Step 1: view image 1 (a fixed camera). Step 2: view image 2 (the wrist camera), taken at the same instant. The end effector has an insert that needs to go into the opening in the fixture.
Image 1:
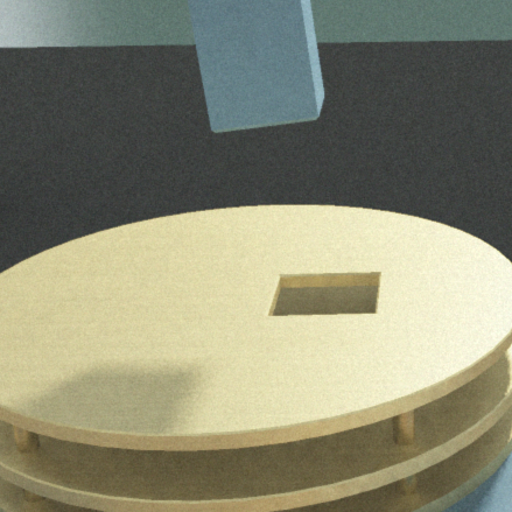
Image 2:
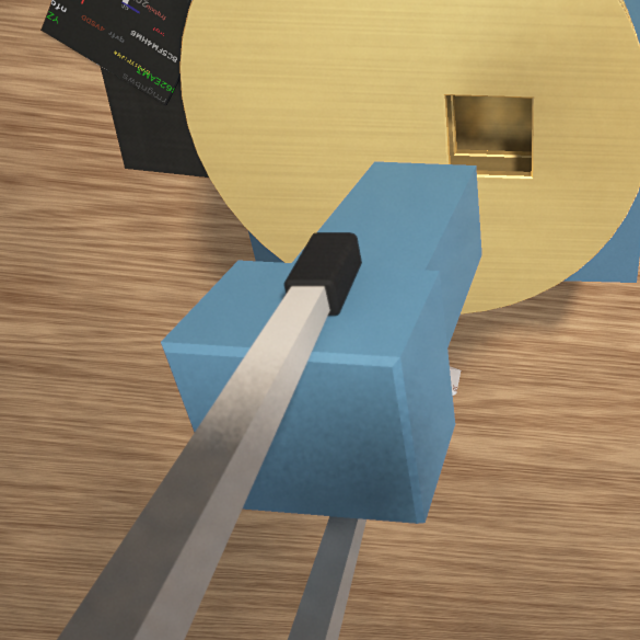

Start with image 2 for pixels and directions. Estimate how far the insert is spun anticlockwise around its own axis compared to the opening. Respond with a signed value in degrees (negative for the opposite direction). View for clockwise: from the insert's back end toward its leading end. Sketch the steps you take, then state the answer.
Across its leading end, its midline runs from [385, 205] to [476, 210]
Matched to the opening, that would run from [385, 204] to [476, 211]
So it's rolled about 2° anticlockwise
Answer: 2
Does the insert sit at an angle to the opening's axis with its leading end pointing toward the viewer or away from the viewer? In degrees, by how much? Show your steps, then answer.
Leading end at [430, 207]
50 mm back along its center line: [362, 330]
If it were straight, that would be at [388, 338]
The difference has a component of 1.2 px toward the viewer
At about 3.97 px/mm, that's 1.2 / 3.97 = 0.3 mm
Its back end leans asin(0.3 / 50) = 0° that way
Answer: 0°
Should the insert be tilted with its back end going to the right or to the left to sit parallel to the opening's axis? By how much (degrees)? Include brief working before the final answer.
Leading end at [430, 207]
50 mm back along its center line: [362, 330]
If it were straight, that would be at [388, 338]
The difference has a component of 26.8 px to the left
At about 5.4 px/mm, that's 26.8 / 5.4 = 5.0 mm
Its back end leans asin(5.0 / 50) = 6° that way, so its leading end points to the right
Answer: Right, 6°
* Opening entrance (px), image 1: [325, 293]
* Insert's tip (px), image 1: [270, 115]
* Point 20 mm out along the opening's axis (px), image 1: [320, 218]
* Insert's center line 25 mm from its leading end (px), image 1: [253, 12]
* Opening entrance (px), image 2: [489, 137]
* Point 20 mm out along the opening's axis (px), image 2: [483, 166]
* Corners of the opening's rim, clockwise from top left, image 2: [444, 95], [532, 98], [531, 177], [449, 174]
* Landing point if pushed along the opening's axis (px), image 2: [455, 133]
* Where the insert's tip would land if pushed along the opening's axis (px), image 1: [284, 292]
